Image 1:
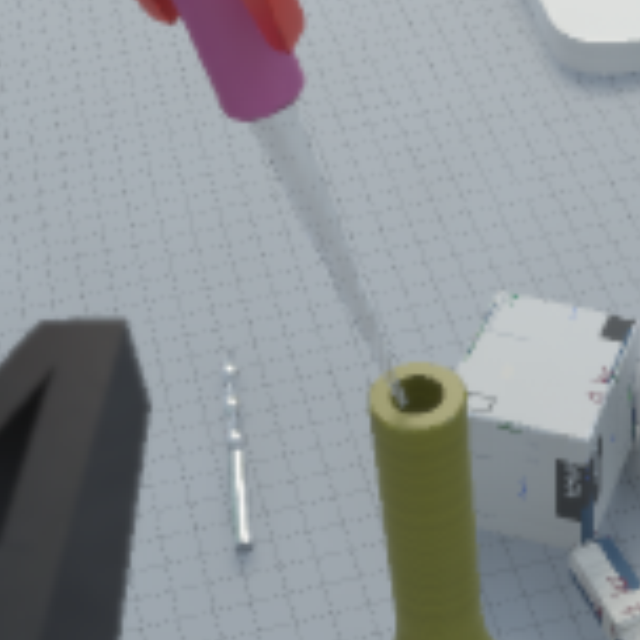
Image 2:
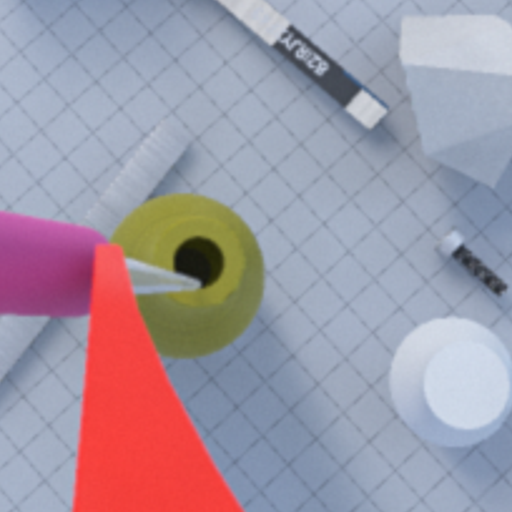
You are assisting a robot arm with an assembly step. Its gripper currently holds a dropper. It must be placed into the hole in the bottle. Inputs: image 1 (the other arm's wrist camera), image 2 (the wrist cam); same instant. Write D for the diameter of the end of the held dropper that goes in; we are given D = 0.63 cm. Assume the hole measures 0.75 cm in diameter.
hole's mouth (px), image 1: (416, 394)
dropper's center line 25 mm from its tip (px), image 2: (137, 278)

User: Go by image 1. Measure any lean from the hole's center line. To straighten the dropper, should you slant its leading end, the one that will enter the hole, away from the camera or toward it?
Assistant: away

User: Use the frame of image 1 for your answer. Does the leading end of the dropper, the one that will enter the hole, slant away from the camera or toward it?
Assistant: toward
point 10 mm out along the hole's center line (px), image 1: (411, 339)
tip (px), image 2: (196, 284)

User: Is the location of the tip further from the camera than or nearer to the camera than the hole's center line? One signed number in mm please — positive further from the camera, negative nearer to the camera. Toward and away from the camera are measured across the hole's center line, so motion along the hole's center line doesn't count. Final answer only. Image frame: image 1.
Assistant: -2

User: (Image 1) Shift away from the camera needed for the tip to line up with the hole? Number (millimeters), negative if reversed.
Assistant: +2

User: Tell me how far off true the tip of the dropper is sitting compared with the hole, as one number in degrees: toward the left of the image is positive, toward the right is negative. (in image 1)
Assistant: -16°

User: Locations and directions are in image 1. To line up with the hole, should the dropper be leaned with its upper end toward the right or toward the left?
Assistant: Its upper end should be leaned toward the right.
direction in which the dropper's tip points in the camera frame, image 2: [0.31, 0.18, 0.93]
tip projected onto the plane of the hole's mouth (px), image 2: (195, 284)

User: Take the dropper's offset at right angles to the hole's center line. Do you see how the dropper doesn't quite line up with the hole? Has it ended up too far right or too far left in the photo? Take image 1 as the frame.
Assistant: It's ended up too far left.

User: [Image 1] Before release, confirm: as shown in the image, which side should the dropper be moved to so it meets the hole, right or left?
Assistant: Right
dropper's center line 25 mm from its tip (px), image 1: (331, 246)
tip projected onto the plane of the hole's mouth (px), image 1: (403, 409)
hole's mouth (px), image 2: (198, 262)
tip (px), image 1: (402, 402)
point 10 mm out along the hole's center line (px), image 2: (201, 260)

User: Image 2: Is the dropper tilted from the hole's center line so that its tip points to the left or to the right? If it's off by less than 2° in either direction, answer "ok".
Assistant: right

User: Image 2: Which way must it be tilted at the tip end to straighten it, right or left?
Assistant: left
